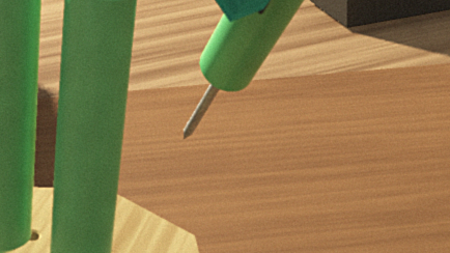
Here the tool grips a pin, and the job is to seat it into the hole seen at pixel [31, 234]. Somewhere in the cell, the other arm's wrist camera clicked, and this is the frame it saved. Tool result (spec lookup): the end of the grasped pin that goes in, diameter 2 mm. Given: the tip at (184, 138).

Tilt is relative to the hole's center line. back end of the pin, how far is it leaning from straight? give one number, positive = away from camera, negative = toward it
-31°

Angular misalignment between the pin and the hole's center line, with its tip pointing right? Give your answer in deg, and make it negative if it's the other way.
-10

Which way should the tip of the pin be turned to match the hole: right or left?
Right

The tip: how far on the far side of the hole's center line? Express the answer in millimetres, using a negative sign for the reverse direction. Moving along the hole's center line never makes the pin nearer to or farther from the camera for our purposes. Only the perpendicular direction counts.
22.4

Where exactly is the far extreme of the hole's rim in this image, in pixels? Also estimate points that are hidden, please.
(32, 230)

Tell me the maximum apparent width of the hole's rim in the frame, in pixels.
17 px

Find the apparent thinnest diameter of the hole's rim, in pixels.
10 px

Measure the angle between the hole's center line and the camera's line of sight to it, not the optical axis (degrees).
54°

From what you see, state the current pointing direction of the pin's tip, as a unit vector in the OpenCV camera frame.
[-0.36, 0.42, 0.83]

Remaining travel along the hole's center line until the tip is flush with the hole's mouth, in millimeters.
10.6 mm

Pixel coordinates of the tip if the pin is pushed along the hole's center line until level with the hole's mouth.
(177, 182)

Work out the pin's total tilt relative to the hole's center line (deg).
32°
